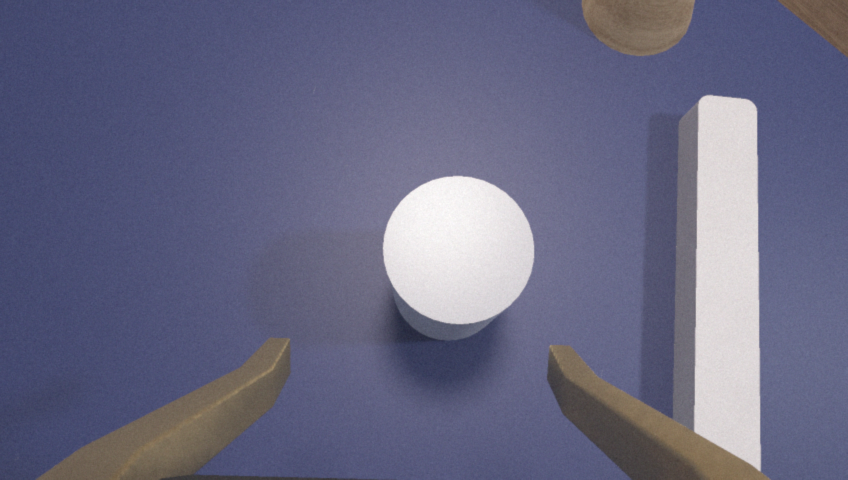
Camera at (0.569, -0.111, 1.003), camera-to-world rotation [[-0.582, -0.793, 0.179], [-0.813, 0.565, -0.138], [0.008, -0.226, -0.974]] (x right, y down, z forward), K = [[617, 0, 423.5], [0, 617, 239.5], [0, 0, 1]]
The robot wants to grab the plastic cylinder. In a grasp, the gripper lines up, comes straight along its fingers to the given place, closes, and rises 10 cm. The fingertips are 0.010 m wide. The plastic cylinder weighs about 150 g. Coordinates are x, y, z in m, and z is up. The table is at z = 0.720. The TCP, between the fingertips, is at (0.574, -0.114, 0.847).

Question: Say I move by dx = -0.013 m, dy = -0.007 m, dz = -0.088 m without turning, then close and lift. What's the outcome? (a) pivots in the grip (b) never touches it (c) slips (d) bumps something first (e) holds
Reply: b

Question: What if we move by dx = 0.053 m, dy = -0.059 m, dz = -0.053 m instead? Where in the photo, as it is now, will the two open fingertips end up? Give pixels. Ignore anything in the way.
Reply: (377, 144) and (554, 149)

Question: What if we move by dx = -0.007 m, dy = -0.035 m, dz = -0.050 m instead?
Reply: (420, 317) and (612, 322)

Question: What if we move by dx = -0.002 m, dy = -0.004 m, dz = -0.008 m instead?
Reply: (311, 354) and (556, 360)

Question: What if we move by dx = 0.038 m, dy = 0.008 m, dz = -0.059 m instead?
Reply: (246, 288) and (429, 293)

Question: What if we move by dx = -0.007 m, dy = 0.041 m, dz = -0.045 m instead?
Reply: (218, 459) and (426, 464)

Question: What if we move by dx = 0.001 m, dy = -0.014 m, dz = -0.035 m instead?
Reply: (351, 332) and (559, 337)
